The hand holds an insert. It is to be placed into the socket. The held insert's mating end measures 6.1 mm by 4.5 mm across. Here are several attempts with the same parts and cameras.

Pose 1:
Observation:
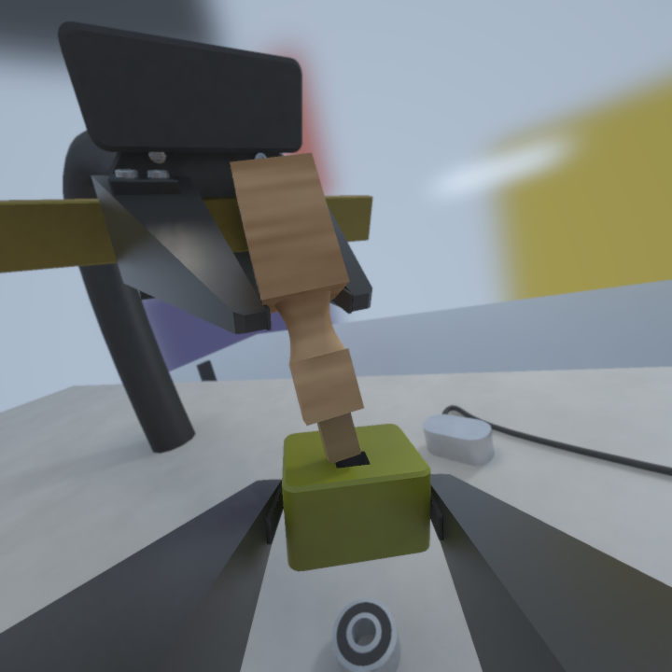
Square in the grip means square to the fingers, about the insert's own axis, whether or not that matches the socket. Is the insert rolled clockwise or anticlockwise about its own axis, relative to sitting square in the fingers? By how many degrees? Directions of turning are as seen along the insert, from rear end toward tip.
clockwise, 13°

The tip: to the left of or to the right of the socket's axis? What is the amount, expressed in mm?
left, 1.5 mm

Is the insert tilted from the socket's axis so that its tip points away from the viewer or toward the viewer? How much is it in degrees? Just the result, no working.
toward, 13°

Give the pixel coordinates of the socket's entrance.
(351, 459)

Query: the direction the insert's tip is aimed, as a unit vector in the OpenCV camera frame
[0.25, 0.97, -0.05]

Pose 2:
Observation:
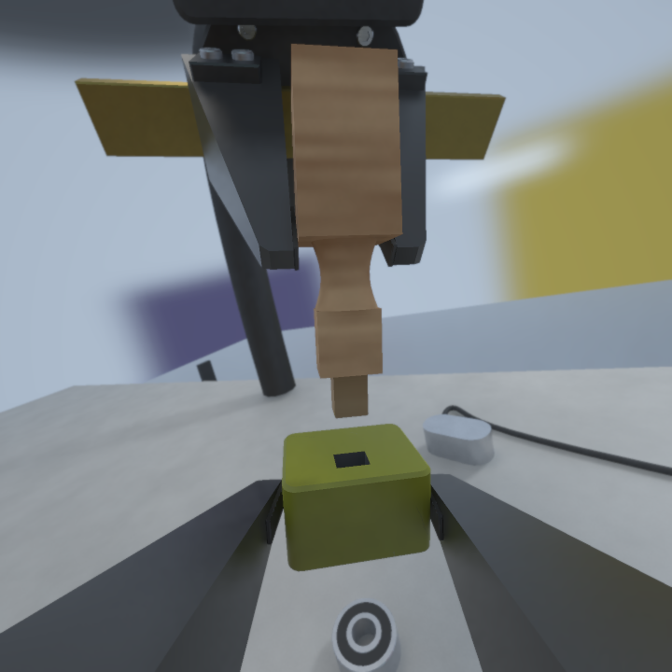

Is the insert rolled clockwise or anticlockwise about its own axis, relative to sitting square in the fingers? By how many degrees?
0°

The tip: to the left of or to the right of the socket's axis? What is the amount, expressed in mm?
0.0 mm

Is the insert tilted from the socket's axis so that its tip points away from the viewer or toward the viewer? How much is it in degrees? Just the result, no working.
0°

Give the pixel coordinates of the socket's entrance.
(351, 459)

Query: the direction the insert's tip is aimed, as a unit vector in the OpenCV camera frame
[0.04, 0.98, 0.17]
